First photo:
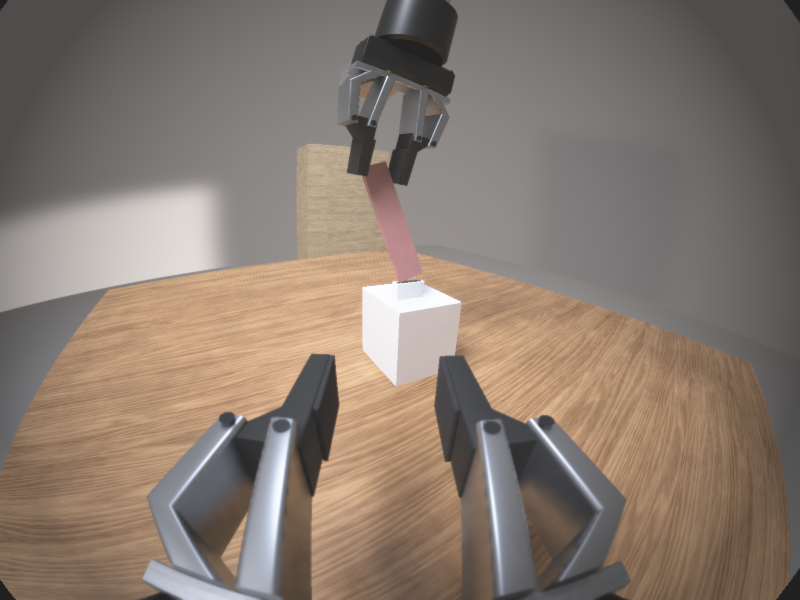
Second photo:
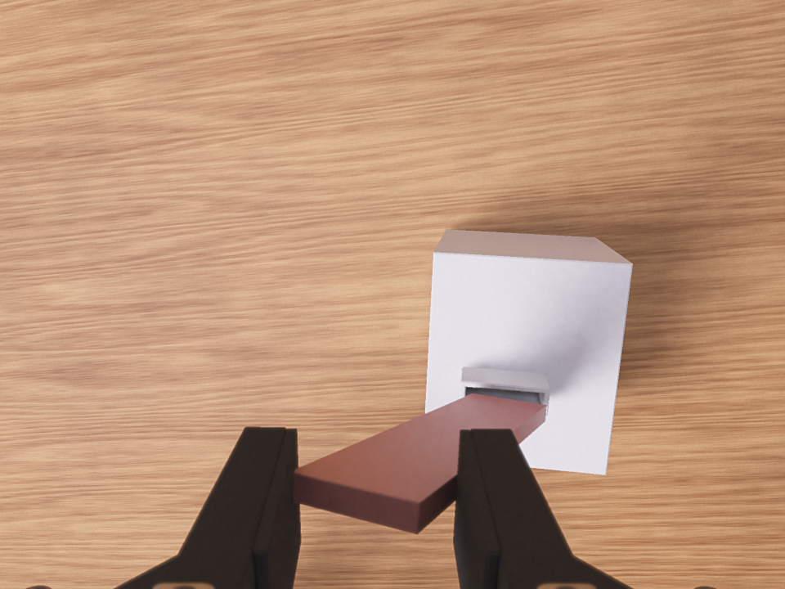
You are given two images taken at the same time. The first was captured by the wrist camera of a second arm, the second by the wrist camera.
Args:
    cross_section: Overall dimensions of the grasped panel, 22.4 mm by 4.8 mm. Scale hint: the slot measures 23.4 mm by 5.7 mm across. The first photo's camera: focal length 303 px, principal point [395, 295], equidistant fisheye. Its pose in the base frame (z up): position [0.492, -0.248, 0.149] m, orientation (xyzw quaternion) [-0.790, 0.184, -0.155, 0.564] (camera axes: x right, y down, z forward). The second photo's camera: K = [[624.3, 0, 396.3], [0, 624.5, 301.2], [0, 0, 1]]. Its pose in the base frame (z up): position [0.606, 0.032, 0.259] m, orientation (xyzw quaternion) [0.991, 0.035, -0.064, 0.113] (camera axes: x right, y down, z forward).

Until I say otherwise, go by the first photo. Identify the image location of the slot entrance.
[408, 281]
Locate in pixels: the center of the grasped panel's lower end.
[410, 277]
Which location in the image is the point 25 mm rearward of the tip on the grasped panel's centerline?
[401, 249]
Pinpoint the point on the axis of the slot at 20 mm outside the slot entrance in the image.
[409, 258]
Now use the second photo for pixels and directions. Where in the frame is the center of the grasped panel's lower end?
[508, 406]
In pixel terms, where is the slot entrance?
[504, 399]
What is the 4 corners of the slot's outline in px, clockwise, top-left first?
[465, 386], [544, 393], [542, 411], [464, 404]
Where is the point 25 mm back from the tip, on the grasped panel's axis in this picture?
[484, 421]
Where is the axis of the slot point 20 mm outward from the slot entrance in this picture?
[506, 426]
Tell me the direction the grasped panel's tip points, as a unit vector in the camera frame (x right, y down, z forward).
[0.41, 0.01, 0.91]
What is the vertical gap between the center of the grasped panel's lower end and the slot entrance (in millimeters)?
3.8
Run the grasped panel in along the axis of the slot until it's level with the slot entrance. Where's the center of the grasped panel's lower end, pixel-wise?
[507, 402]
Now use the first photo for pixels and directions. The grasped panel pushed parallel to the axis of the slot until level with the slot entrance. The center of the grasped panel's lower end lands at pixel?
[410, 281]
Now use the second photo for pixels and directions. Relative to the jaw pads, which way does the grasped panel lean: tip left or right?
Right
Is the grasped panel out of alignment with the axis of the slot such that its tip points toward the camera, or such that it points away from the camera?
Away
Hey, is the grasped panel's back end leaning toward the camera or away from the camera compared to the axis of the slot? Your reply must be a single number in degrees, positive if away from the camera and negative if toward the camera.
-15
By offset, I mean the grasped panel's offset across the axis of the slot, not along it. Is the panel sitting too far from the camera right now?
Yes
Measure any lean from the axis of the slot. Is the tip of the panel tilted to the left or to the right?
The tip is tilted to the right.
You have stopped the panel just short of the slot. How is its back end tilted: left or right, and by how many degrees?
Left, 15°
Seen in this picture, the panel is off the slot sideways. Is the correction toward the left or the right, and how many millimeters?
Toward the left, 1.0 mm
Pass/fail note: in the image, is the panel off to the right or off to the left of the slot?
Off to the right
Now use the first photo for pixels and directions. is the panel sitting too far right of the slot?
yes
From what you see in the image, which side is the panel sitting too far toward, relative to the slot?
The right
